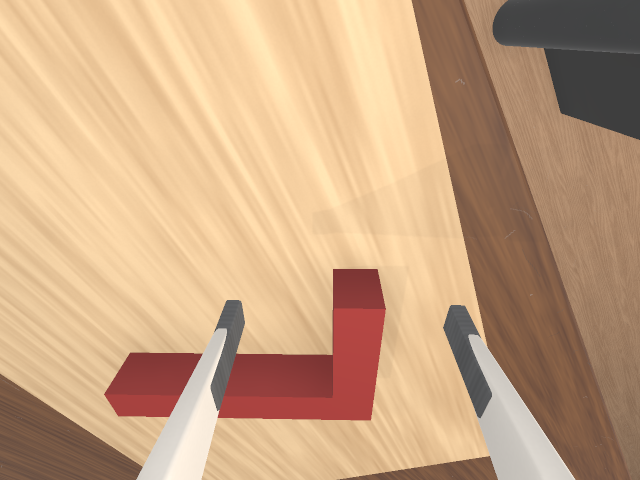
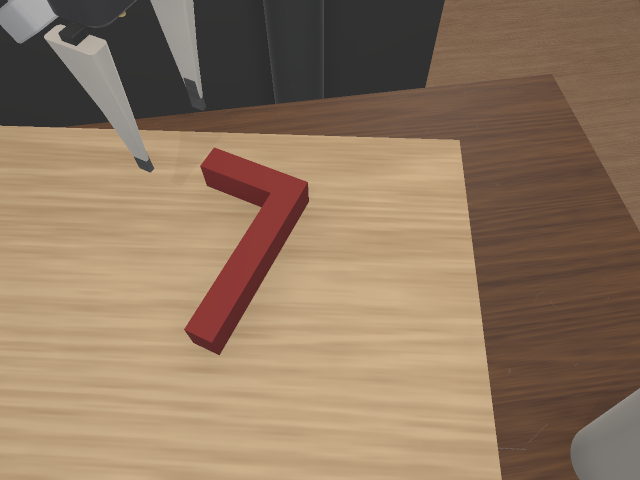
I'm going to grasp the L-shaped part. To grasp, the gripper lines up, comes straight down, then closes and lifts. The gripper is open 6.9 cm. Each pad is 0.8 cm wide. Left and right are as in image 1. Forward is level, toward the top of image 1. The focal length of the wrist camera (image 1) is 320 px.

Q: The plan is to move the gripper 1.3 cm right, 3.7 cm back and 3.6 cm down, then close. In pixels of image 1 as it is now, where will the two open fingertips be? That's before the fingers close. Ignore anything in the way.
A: (294, 313) and (433, 316)

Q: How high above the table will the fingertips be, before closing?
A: 1.6 cm

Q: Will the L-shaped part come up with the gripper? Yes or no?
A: Yes

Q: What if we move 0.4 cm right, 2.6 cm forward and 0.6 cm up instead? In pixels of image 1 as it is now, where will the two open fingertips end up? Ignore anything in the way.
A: (241, 261) and (488, 266)

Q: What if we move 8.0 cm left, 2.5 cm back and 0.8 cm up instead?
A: (32, 373) and (217, 378)

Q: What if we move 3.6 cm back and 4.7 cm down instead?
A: (272, 296) and (404, 299)

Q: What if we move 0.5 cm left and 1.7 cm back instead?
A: (236, 344) and (422, 349)

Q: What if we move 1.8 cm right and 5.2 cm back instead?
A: (301, 399) and (462, 403)

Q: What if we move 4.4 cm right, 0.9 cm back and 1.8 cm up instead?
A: (377, 378) and (605, 384)

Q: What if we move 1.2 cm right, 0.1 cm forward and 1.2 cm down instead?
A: (282, 286) and (469, 290)

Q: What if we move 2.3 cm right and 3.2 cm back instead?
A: (312, 371) and (488, 376)
